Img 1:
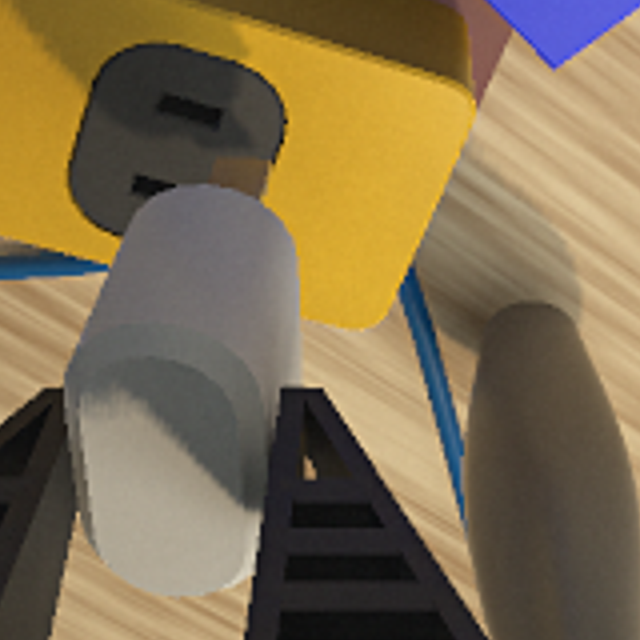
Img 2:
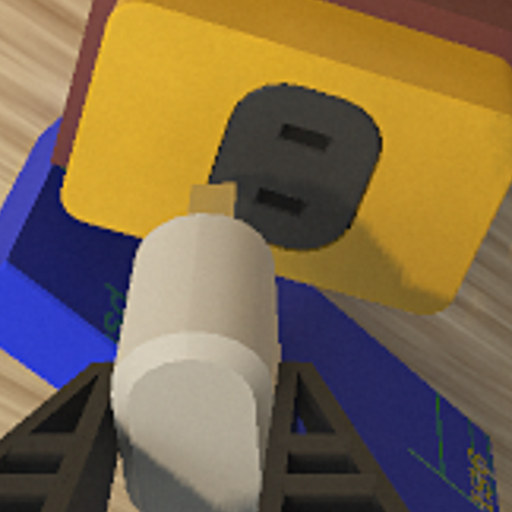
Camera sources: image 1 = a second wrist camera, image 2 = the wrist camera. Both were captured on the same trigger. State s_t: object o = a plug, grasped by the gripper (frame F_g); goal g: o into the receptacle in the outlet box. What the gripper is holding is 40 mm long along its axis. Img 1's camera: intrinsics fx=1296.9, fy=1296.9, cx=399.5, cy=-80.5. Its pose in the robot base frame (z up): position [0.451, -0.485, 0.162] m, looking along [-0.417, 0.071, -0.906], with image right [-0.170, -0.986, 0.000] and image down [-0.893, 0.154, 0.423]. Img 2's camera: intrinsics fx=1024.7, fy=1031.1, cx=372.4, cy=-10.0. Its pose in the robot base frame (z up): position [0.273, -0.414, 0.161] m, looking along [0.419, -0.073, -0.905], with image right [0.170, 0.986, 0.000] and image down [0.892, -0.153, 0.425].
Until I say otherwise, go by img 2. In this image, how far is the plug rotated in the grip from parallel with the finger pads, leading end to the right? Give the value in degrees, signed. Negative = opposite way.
-4
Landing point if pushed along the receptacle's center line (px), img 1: [257, 148]

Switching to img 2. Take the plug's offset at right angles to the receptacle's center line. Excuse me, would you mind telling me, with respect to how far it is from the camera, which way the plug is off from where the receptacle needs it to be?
Too far from the camera

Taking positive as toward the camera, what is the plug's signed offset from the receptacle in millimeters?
-2 mm

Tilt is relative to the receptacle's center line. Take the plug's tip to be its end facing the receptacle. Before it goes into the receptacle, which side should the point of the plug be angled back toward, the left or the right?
It should be angled back toward the right.

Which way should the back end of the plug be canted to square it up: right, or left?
It should be canted left.
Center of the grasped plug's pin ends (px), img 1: [247, 208]
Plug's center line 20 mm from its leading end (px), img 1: [211, 328]
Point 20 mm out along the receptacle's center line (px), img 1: [146, 259]
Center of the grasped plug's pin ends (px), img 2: [217, 222]
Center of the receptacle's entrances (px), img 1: [175, 152]
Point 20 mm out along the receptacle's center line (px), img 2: [282, 256]
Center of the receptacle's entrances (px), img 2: [292, 171]

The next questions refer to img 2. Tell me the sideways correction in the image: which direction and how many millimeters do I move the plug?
Right, 10 mm
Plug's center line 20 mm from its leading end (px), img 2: [208, 323]
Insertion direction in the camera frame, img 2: [0.00, -0.43, 0.90]
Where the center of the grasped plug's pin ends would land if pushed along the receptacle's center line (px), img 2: [227, 174]

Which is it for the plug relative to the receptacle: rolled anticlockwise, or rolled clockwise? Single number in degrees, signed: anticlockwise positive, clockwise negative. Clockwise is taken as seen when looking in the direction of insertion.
20

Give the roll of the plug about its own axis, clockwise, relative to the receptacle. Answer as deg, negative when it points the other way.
-20
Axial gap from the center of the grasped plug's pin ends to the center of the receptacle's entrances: 12 mm
